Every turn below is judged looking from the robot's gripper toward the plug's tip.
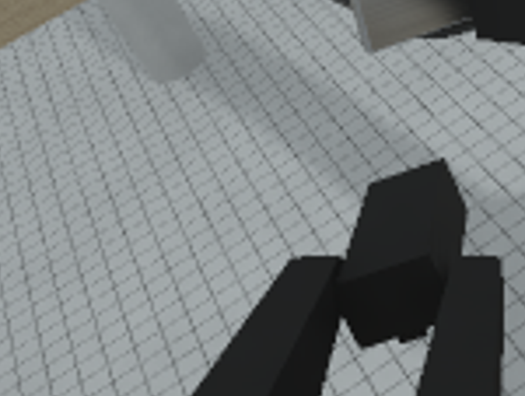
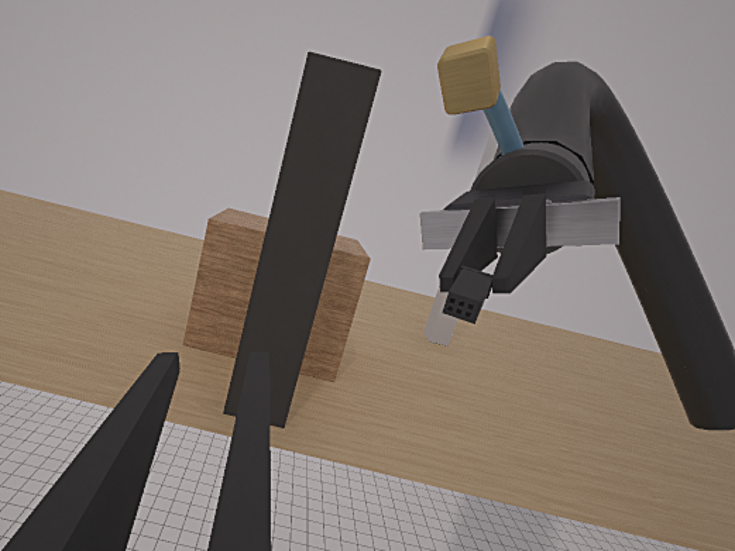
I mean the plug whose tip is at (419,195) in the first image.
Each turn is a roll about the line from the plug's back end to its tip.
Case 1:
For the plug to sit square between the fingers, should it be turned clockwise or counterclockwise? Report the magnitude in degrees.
20° clockwise
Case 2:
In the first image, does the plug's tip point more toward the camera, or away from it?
Away
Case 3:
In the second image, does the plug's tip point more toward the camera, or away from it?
Toward
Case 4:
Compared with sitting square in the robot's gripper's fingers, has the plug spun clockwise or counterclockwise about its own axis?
Counterclockwise
